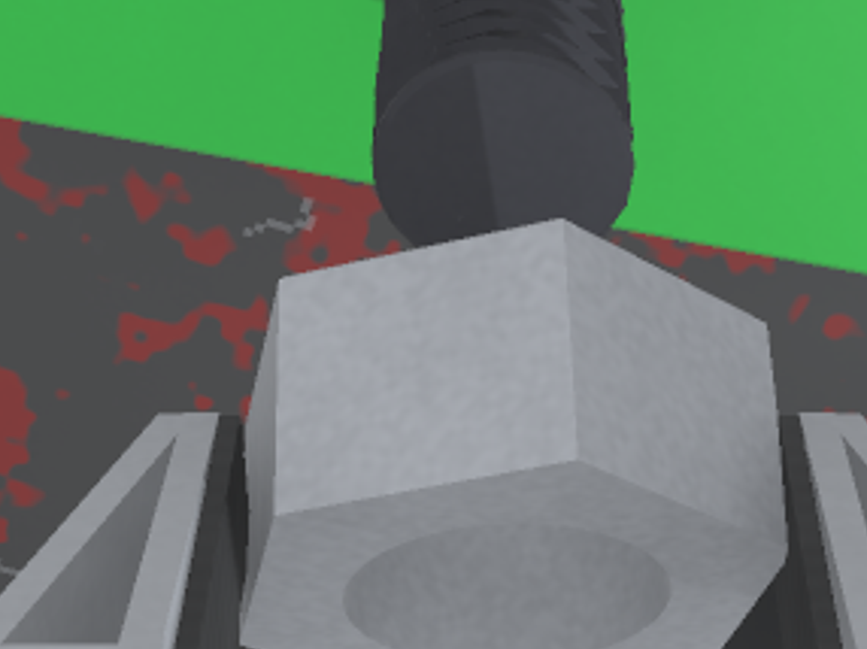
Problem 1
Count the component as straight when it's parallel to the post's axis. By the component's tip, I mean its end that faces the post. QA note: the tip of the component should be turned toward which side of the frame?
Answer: Right

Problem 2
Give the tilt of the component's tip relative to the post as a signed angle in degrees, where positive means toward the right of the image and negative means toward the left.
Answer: -2.2°

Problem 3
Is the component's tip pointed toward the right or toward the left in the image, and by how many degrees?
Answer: Toward the left, 2.2°

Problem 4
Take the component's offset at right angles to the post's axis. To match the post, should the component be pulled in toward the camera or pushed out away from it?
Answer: Pulled in

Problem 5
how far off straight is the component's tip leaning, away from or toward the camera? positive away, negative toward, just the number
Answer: -22.4°

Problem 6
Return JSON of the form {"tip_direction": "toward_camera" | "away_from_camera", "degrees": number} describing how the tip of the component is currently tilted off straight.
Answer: {"tip_direction": "toward_camera", "degrees": 22.4}

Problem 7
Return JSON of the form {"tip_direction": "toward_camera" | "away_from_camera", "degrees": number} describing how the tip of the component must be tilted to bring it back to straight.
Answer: {"tip_direction": "away_from_camera", "degrees": 22.4}
